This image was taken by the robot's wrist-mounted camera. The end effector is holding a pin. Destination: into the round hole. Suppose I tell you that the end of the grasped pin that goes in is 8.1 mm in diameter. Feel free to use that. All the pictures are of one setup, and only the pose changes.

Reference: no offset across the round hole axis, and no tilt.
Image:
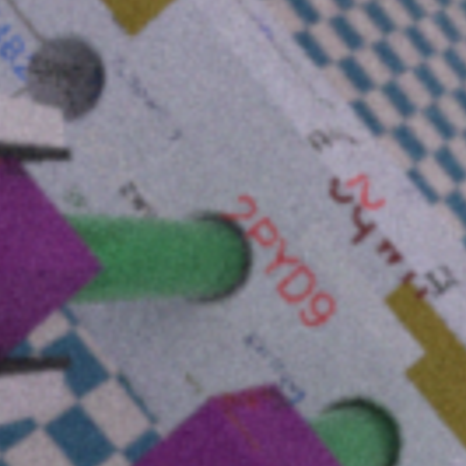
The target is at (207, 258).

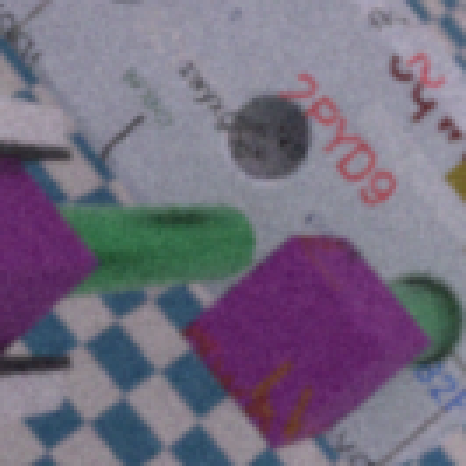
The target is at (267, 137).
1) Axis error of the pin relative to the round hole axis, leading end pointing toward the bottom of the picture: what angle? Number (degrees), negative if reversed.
-2
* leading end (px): (219, 242)
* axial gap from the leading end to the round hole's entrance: 0.6 mm

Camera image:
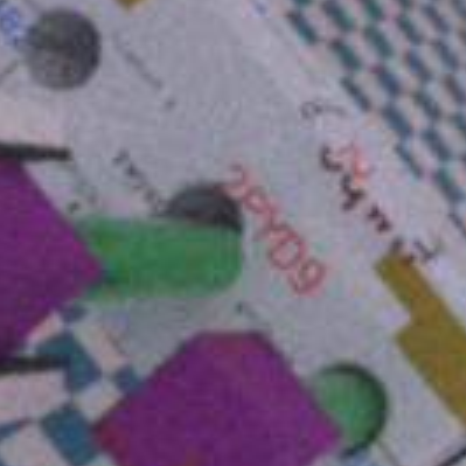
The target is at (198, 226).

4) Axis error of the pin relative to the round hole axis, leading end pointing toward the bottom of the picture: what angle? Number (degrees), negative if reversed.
-2
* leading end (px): (206, 258)
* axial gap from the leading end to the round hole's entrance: 1.9 mm
